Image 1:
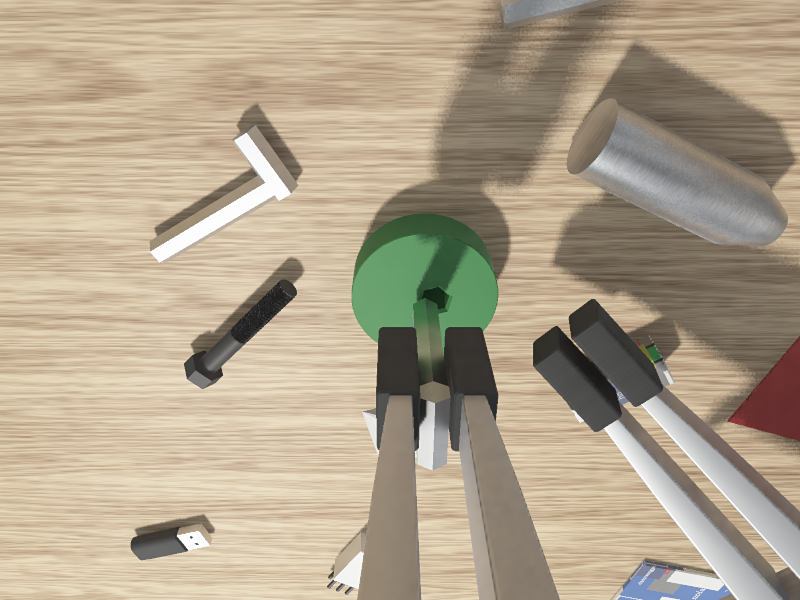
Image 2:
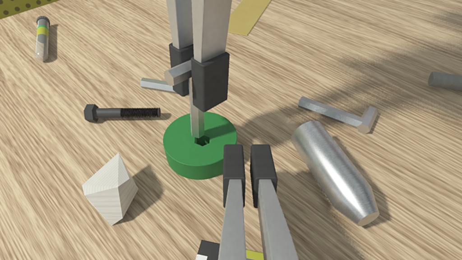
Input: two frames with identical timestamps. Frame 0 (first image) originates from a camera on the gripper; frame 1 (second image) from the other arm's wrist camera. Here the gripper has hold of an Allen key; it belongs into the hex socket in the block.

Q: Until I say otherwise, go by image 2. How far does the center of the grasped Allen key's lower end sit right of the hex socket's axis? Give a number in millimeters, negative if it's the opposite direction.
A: -3

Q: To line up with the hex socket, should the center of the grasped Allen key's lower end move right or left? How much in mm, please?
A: Right, 3 mm

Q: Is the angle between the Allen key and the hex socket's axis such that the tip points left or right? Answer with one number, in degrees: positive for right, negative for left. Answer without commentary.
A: -4

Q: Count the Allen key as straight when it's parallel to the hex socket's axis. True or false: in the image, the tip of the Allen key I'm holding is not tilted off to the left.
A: False

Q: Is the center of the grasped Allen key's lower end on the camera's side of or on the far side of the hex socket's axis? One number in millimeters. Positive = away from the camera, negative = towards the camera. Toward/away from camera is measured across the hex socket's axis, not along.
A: +2

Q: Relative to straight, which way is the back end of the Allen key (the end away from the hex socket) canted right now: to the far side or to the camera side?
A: Far side

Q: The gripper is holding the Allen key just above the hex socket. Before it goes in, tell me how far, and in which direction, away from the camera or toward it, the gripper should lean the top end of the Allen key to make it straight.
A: 2 degrees, toward the camera

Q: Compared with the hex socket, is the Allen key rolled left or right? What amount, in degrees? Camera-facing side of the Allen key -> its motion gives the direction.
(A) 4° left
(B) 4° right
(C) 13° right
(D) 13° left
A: C
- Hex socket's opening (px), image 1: (434, 300)
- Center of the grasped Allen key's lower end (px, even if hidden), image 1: (424, 309)
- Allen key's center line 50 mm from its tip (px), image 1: (433, 402)
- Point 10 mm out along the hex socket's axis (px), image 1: (436, 317)
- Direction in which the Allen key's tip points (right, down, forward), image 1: [0.00, -0.48, 0.88]
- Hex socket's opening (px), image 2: (202, 139)
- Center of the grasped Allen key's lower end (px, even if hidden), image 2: (197, 133)
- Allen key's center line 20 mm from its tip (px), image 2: (197, 110)
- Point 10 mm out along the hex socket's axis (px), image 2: (201, 128)
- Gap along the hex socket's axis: 4 mm
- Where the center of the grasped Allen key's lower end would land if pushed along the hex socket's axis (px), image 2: (198, 137)
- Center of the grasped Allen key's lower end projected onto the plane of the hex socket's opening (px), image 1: (424, 303)
